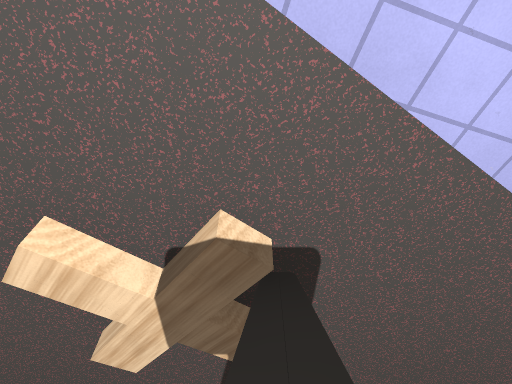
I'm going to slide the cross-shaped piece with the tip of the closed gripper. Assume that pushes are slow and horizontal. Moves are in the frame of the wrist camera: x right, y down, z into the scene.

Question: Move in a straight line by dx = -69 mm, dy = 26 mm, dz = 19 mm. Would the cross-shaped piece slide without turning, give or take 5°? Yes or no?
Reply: No
